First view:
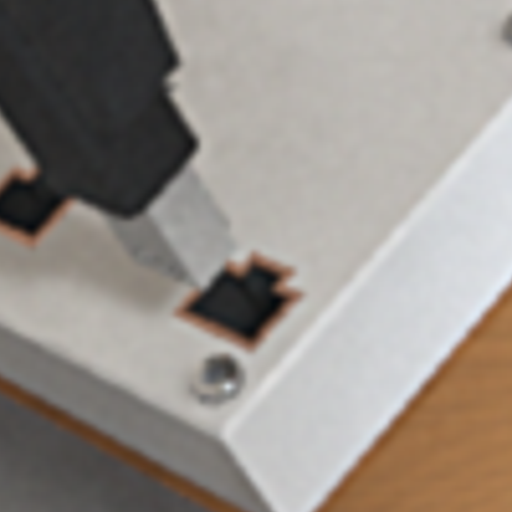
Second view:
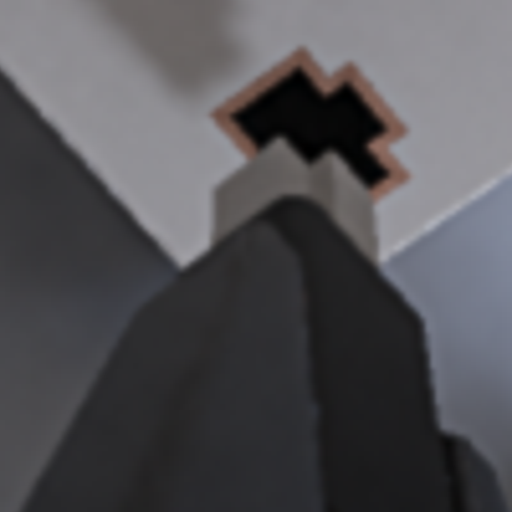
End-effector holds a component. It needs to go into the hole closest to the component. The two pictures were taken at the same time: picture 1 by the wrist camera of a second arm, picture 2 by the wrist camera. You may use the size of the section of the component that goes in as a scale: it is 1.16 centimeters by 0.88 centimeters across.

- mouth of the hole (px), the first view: (237, 304)
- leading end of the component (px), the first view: (187, 256)
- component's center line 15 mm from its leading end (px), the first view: (127, 167)
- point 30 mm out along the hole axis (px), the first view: (119, 128)
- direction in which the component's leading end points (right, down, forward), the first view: [0.49, 0.64, 0.59]
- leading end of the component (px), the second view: (295, 214)
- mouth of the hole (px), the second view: (310, 145)
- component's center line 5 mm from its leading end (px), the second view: (296, 244)
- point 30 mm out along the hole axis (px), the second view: (322, 323)
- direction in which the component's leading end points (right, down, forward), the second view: [-0.09, -0.57, 0.82]
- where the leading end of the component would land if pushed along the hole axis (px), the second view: (292, 157)
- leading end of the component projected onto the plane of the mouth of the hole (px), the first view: (227, 315)
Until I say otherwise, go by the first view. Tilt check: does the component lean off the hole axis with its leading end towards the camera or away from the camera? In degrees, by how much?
0°
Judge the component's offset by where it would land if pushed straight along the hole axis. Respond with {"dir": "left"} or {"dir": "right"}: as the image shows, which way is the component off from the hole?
{"dir": "left"}
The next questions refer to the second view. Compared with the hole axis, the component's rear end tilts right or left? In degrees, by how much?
0°
